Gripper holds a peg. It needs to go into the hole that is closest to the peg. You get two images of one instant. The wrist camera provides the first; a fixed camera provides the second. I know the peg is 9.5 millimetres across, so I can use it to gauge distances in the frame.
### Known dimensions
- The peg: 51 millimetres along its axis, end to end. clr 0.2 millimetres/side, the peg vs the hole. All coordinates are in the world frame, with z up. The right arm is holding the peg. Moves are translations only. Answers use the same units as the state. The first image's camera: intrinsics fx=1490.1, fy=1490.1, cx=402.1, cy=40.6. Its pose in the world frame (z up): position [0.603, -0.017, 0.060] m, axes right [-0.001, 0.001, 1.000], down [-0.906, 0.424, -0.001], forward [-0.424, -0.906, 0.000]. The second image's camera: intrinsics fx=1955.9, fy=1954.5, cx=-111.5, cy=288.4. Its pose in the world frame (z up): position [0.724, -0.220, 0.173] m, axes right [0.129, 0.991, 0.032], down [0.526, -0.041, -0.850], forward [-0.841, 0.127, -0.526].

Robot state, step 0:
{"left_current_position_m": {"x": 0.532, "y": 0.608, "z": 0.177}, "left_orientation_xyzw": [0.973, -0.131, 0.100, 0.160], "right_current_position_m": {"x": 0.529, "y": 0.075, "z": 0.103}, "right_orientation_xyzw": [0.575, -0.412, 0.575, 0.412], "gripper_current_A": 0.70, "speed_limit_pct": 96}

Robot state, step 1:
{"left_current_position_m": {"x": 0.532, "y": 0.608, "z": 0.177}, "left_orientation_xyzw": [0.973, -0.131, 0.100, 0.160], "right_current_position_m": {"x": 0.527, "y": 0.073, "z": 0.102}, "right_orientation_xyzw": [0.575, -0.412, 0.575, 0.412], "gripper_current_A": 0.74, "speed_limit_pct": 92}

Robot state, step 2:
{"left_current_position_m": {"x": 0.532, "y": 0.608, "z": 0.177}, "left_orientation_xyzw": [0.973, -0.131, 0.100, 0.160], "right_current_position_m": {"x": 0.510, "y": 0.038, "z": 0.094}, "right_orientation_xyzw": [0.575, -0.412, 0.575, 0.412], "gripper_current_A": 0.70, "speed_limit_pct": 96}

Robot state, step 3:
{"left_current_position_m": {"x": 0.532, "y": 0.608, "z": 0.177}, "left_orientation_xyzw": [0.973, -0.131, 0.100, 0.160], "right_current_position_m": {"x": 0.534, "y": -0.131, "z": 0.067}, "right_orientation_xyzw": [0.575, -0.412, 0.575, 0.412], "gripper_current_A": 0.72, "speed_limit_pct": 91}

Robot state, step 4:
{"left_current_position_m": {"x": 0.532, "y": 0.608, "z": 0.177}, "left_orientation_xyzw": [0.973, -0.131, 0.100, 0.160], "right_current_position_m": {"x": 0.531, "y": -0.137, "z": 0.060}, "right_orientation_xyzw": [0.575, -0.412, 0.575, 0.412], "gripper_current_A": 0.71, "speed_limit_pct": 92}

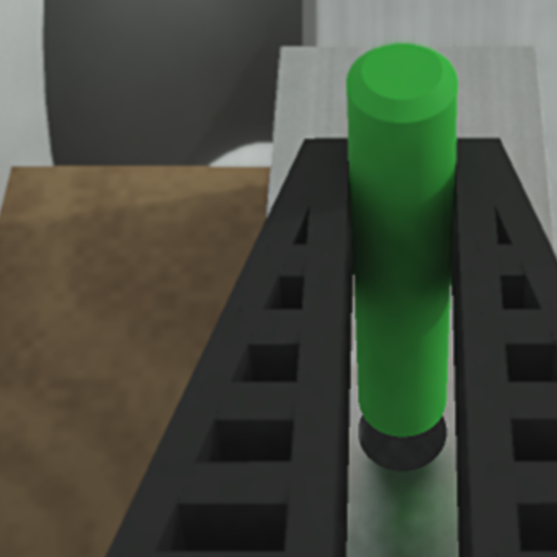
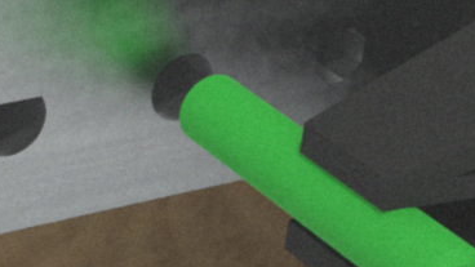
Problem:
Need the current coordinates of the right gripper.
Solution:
{"x": 0.531, "y": -0.137, "z": 0.060}
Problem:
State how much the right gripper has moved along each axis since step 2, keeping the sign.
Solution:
{"x": 0.021, "y": -0.175, "z": -0.034}
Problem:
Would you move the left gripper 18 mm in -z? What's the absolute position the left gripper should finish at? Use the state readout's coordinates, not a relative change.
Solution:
{"x": 0.532, "y": 0.608, "z": 0.159}
